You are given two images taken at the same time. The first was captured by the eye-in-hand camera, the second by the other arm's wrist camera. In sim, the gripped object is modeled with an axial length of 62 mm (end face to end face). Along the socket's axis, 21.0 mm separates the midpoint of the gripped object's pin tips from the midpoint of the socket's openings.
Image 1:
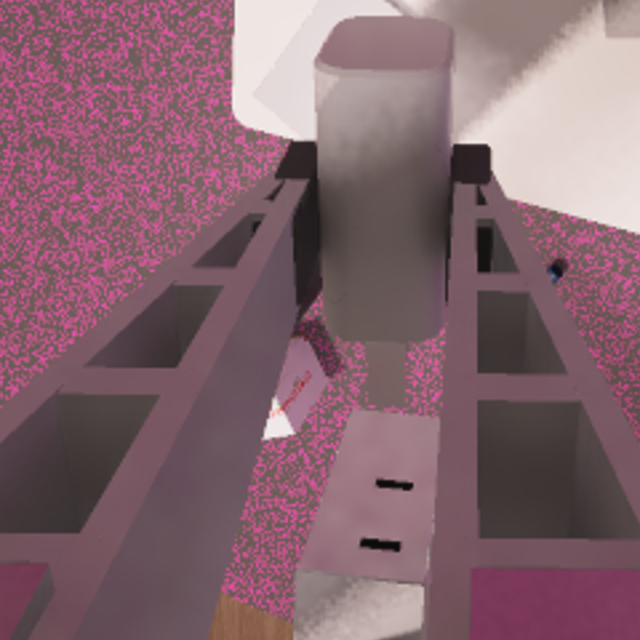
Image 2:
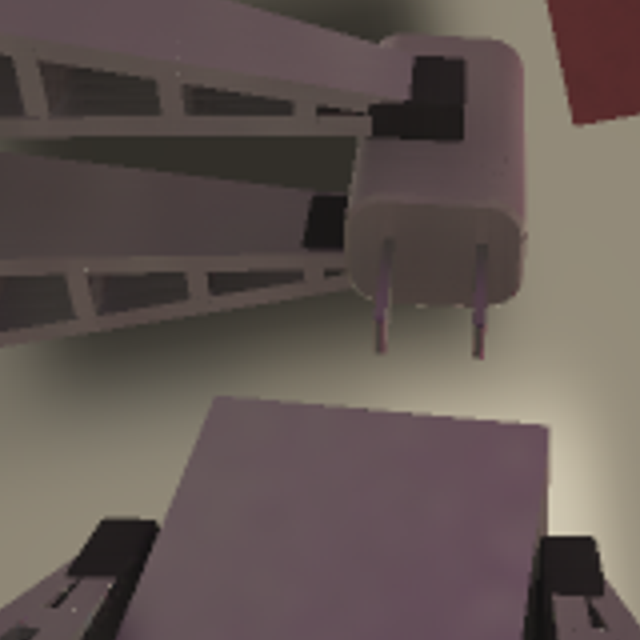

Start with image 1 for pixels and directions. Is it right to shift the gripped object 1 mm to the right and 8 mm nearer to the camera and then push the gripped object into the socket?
Not yet. Tilt the gripped object's back end 3° to the right and 7° further from the camera, pivoting on its leading end. Roll it 4° clockwise, as seen from its back end. Then make that move, and guide it straight in.
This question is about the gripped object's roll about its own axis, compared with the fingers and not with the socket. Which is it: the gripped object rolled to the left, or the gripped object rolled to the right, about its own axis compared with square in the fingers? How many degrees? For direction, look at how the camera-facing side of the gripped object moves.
0°
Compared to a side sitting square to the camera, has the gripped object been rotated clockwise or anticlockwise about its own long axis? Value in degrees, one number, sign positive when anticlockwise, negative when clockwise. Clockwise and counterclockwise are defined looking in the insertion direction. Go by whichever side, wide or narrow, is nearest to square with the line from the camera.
-6
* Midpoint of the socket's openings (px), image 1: (387, 513)
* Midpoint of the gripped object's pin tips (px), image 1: (390, 376)
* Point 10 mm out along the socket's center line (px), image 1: (390, 462)
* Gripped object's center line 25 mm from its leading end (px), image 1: (389, 254)
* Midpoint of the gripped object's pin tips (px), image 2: (429, 340)
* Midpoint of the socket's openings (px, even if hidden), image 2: (334, 450)
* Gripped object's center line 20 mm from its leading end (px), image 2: (435, 244)
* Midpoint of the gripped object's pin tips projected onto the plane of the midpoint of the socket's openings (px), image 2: (397, 467)
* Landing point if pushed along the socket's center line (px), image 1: (384, 479)
